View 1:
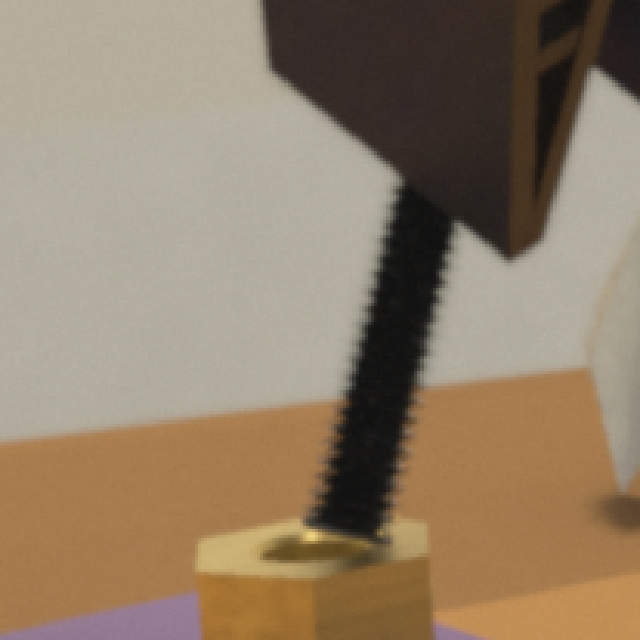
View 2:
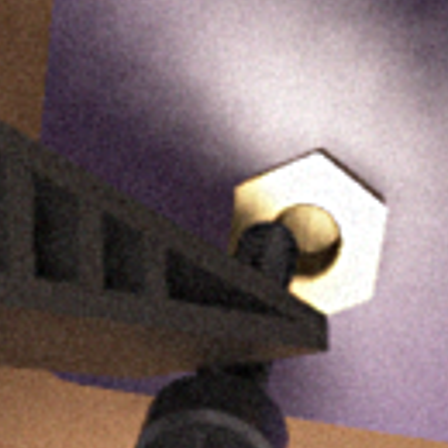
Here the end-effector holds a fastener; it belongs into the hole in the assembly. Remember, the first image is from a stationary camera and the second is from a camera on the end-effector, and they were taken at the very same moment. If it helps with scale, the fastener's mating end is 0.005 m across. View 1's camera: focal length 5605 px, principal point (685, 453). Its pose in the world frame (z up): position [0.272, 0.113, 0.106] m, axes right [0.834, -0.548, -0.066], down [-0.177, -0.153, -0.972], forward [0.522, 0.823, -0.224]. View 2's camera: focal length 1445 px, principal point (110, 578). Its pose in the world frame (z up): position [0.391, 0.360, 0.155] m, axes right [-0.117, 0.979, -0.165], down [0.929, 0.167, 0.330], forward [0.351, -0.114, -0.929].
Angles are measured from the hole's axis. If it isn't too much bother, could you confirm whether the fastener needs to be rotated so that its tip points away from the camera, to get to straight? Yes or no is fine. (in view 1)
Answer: Yes
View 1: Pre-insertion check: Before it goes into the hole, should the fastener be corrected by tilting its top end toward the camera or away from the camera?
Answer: Its top end should be tilted 9.4° toward the camera.
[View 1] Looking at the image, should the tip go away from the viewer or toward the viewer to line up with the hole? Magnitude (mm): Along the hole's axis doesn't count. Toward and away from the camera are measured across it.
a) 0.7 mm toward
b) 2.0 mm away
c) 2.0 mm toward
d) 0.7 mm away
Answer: b
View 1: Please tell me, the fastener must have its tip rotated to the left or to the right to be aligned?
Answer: To the right.
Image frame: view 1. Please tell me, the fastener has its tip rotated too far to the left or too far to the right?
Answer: Too far to the left.
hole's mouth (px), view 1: (312, 546)
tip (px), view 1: (346, 535)
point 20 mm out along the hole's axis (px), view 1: (279, 160)
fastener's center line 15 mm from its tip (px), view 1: (416, 247)
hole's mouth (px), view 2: (303, 243)
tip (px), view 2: (268, 247)
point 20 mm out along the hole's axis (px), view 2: (291, 277)
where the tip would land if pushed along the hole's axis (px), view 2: (269, 245)
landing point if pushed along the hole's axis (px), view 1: (347, 553)
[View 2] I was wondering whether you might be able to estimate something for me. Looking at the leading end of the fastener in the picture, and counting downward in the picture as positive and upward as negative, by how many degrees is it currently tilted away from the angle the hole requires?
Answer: -20.3°
